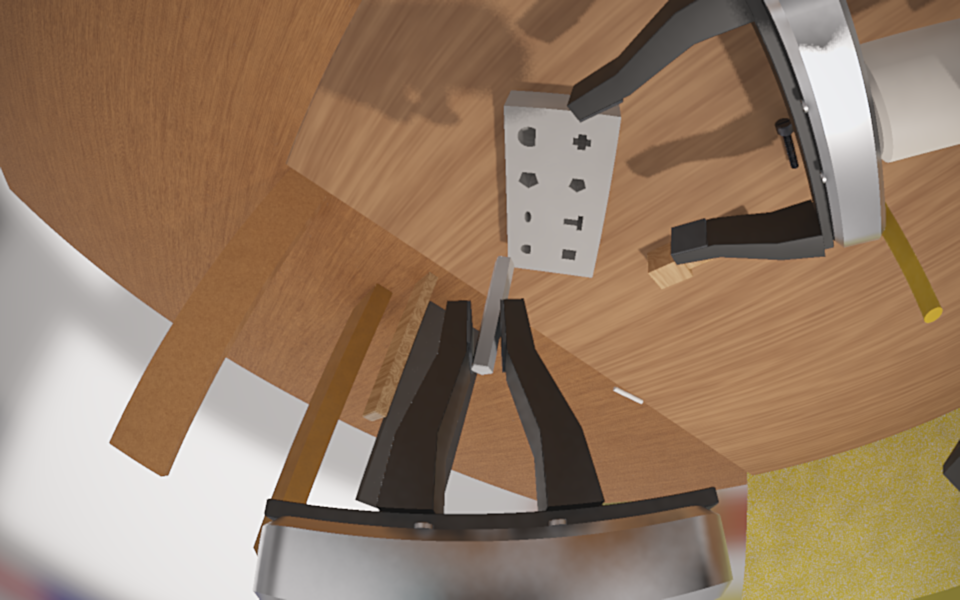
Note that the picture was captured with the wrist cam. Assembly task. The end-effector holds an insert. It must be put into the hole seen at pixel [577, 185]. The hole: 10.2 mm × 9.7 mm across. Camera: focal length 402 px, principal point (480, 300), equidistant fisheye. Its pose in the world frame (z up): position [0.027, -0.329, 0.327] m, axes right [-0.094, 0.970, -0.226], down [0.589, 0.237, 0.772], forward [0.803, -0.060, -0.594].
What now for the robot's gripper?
Tilt the insert's tail end 5 degrees closer to the camera, pivoting on its tip. Shift the insert 29.1 mm right and 2.6 mm farther from the camera. Then slide it straight in.
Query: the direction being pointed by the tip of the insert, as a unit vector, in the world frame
[-0.08, -0.03, -1.00]
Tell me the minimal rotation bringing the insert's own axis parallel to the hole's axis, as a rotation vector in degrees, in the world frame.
[2, -5, 0]
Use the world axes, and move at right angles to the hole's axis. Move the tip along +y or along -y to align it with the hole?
+y
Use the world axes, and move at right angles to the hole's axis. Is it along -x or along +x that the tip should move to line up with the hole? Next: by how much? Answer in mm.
+x, 0.3 mm
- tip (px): (504, 261)
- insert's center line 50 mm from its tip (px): (482, 364)
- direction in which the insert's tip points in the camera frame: [0.20, -0.82, 0.53]
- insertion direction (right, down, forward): [0.23, -0.77, 0.59]
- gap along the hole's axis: 71.5 mm
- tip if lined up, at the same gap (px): (568, 277)
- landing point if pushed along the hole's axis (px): (527, 172)
